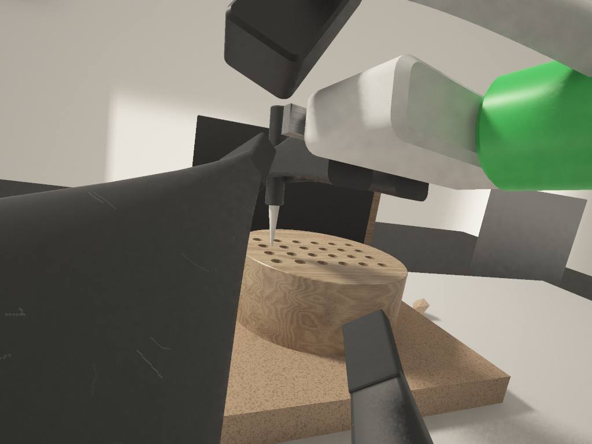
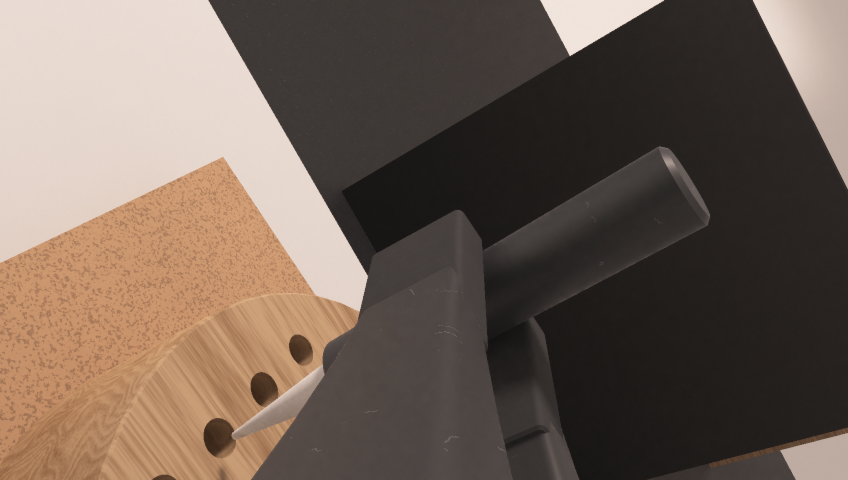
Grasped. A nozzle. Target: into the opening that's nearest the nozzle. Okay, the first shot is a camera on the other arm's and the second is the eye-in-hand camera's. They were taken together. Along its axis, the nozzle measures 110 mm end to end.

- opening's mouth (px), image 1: [269, 252]
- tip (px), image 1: [271, 246]
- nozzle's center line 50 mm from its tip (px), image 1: [275, 185]
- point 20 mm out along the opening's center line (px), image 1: [273, 229]
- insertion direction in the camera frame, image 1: [-0.16, 0.97, 0.19]
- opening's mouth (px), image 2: [220, 437]
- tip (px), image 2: [234, 436]
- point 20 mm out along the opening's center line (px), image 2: [279, 413]
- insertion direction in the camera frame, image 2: [-0.79, 0.40, 0.46]
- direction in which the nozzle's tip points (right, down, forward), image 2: [-0.77, 0.48, 0.42]
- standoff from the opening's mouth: 0.0065 m
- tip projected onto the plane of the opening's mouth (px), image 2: [216, 443]
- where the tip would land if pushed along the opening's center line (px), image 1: [270, 253]
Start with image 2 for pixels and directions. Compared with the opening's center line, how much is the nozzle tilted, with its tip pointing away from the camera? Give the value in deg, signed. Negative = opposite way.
-2
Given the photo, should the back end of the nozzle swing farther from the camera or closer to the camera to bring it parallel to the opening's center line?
closer
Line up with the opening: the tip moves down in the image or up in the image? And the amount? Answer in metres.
up, 0.0009 m
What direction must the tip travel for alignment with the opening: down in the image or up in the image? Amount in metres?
up, 0.0009 m
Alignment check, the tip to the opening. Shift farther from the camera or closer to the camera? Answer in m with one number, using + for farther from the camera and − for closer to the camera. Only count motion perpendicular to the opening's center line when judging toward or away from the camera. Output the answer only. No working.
0.0016
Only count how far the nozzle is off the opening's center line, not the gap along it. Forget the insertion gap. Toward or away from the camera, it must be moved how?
Away from the camera
